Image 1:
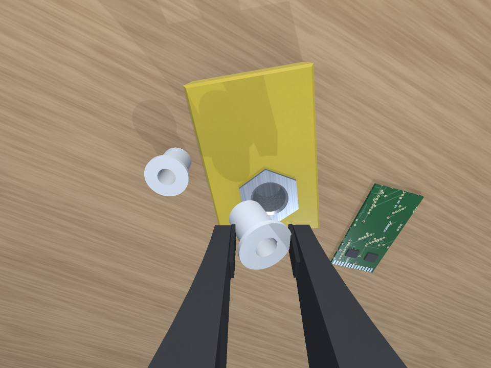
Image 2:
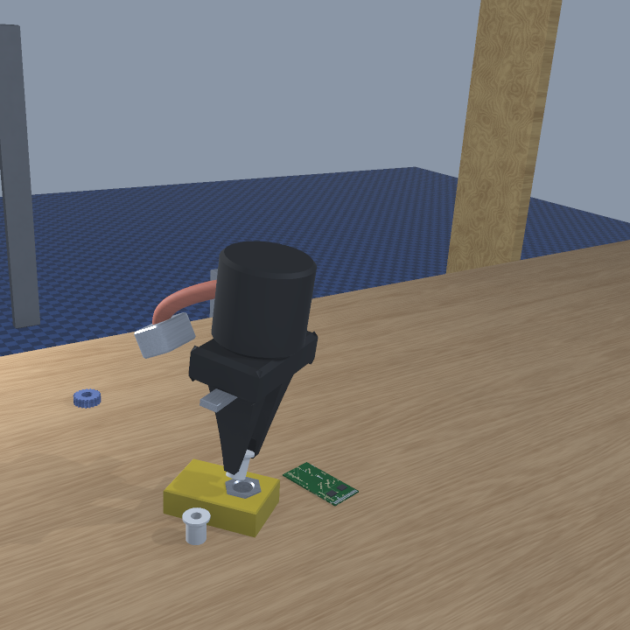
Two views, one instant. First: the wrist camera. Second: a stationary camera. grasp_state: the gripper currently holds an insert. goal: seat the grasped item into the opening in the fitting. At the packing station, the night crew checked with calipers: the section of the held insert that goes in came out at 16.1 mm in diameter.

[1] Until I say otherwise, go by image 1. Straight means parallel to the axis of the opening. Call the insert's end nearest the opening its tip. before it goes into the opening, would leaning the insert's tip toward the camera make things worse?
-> yes

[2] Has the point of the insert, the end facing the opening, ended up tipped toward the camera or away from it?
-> Toward the camera

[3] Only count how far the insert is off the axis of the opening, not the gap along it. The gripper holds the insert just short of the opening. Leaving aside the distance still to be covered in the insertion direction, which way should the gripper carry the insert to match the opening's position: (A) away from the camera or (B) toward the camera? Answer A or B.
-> A

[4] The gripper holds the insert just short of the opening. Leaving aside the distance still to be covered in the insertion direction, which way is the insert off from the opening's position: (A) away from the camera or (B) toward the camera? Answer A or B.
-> B

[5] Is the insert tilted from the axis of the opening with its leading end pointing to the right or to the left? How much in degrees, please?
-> Left, 20°

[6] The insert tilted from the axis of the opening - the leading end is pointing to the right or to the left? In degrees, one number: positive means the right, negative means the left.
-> -20
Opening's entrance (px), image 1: [269, 199]
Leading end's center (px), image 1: [246, 216]
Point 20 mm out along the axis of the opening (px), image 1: [273, 222]
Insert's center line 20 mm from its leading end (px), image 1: [264, 244]
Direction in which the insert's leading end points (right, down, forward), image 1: [-0.35, -0.44, 0.83]
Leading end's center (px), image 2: [235, 476]
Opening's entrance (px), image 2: [243, 486]
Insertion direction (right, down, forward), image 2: [-0.06, 0.93, 0.35]
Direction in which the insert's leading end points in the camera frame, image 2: [-0.24, 0.97, 0.04]
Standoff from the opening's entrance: 15.5 mm
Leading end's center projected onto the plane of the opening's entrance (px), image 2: [235, 492]
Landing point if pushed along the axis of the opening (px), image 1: [246, 198]

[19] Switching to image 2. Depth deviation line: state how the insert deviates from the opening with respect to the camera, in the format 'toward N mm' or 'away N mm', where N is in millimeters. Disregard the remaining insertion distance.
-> toward 9.8 mm

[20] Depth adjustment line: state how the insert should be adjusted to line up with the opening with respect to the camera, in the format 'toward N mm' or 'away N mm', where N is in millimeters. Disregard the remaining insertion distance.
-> away 9.8 mm
